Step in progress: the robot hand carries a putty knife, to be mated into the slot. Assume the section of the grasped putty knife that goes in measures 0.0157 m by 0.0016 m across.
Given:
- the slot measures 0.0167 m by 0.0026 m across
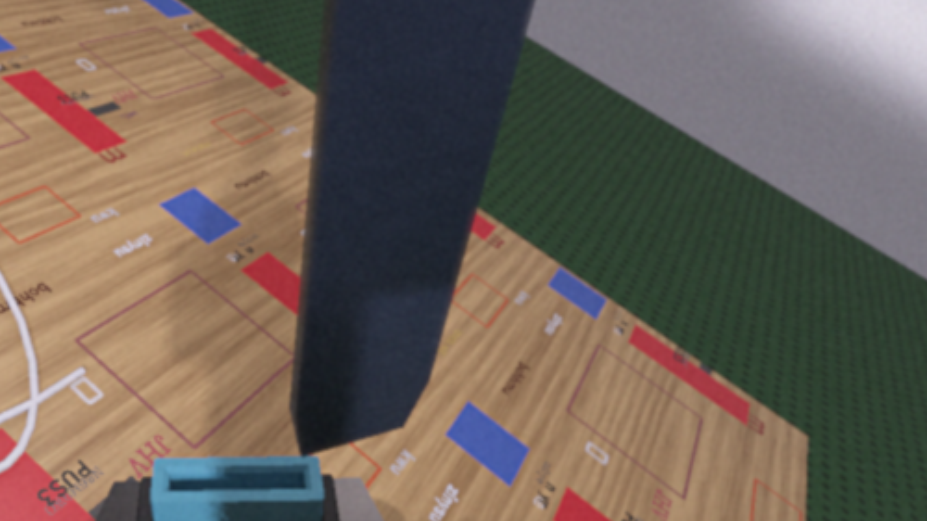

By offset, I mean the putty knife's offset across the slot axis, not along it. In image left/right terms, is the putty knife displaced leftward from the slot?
No

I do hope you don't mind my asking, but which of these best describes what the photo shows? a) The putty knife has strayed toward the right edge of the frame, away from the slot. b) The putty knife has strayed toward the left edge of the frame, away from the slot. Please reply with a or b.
a

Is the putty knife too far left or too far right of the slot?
right

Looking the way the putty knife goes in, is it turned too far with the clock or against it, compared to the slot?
Against it

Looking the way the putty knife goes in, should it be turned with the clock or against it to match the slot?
With it

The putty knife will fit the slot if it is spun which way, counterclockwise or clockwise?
clockwise

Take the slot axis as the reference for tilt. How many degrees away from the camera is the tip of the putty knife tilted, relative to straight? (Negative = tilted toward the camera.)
3°

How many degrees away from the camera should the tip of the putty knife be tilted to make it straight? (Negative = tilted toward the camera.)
-3°

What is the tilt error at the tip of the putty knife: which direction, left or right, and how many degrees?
Left, 2°

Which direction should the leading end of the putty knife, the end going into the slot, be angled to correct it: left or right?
right

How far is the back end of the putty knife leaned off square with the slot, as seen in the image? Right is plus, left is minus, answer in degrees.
2°
